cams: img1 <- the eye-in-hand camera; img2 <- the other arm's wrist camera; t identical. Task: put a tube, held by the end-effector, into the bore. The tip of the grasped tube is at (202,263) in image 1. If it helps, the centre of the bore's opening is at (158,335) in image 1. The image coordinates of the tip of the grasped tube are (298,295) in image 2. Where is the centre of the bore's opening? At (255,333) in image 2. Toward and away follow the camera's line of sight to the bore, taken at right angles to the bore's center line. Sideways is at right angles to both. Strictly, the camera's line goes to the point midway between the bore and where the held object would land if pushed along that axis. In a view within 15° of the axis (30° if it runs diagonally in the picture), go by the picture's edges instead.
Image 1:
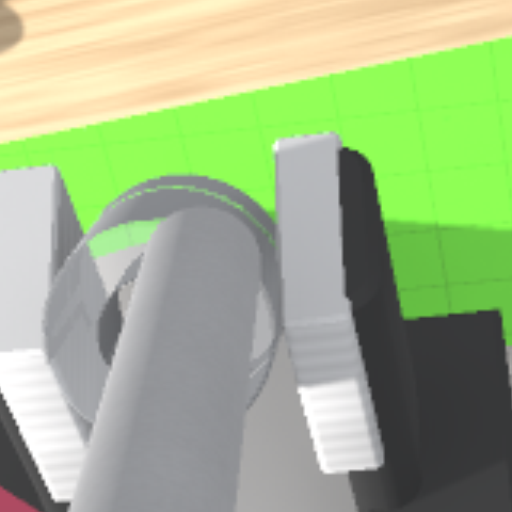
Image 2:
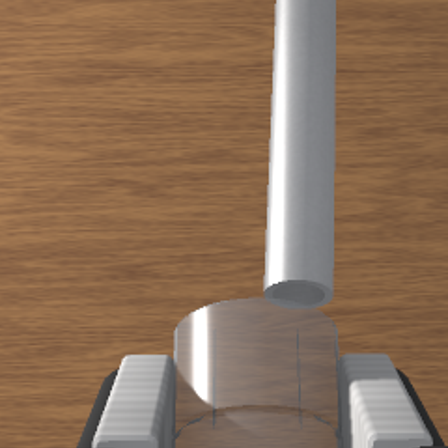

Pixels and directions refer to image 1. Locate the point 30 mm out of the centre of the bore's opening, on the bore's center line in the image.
(112,429)
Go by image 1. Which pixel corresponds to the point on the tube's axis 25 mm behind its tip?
(186,346)
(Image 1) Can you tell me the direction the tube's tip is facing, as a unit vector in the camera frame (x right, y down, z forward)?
[-0.01, -0.27, 0.96]
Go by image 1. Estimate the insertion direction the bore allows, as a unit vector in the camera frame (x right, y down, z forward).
[0.05, -0.23, 0.97]
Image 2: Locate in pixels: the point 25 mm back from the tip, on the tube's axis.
(302,160)
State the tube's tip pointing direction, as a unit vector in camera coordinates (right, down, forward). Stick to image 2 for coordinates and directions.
[-0.04, 0.92, -0.39]
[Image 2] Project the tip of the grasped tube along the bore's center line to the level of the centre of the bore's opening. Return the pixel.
(300,359)
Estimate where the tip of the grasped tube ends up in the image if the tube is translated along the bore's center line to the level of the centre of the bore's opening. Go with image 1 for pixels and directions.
(215,236)
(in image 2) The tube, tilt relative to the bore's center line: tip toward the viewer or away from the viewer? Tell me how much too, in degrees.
2° away
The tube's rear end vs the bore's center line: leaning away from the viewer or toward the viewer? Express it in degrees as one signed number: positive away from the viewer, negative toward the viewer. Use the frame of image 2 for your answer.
-2
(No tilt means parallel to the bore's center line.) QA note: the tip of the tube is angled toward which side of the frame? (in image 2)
Left
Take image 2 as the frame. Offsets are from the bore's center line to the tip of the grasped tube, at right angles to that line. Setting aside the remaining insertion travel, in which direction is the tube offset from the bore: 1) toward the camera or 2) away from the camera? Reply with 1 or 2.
2
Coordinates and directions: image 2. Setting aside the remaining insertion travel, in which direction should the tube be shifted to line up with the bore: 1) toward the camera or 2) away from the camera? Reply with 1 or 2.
1
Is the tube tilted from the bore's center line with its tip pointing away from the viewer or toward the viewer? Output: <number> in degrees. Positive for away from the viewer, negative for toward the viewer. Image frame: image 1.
0
